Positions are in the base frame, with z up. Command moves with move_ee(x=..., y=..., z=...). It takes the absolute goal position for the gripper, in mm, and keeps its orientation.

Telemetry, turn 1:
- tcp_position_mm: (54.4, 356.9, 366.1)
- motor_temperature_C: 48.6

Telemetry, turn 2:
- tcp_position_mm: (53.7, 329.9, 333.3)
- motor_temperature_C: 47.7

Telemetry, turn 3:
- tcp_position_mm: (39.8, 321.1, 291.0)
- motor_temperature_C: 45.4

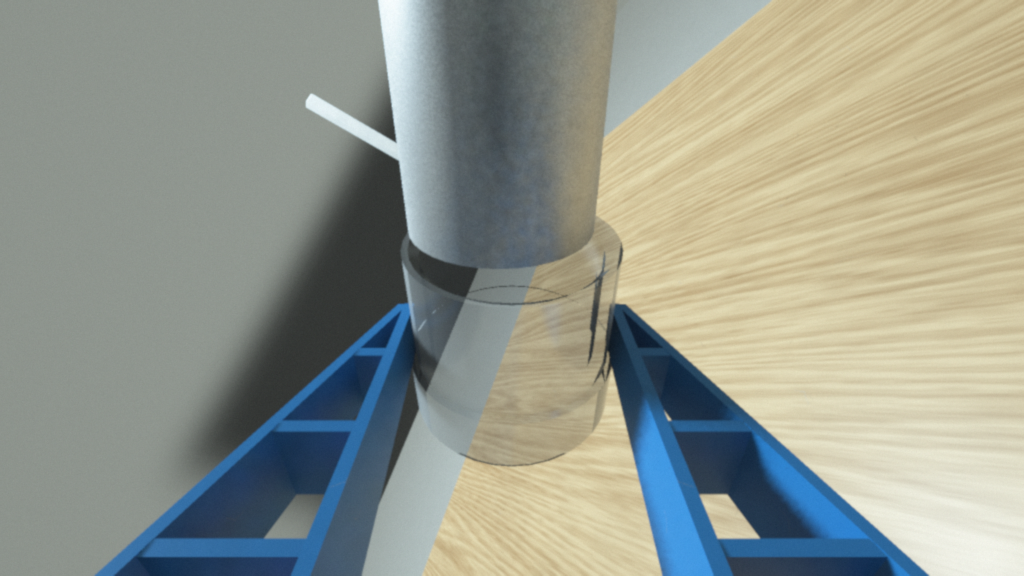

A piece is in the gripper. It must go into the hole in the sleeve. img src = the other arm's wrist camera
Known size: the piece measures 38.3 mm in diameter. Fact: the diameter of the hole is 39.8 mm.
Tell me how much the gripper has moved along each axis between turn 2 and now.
(-13.9, -8.8, -42.3)
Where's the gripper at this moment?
(39.8, 321.1, 291.0)
